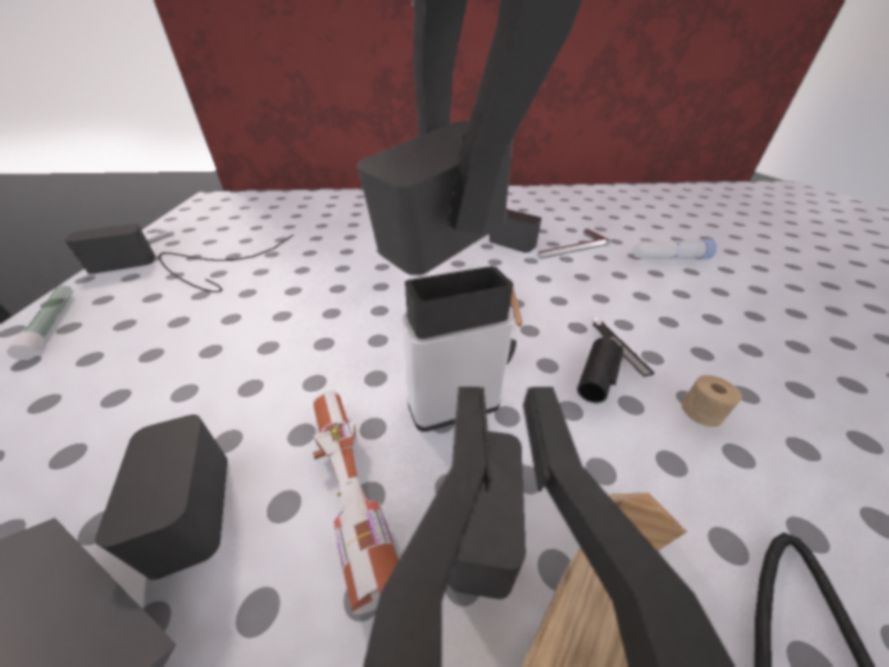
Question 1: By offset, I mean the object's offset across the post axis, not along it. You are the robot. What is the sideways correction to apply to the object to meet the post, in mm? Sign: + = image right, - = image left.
+6 mm
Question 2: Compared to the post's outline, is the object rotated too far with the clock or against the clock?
against
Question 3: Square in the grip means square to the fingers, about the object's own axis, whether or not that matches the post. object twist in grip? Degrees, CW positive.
-21°
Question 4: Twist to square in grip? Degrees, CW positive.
+21°
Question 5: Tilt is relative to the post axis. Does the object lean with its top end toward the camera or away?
toward
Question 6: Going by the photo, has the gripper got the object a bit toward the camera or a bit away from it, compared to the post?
A bit toward the camera, 2 mm.
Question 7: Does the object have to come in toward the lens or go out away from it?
out
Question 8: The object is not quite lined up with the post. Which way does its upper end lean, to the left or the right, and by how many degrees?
To the left, 3°
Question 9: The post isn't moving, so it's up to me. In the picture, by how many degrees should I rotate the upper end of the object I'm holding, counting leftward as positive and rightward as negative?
-3°
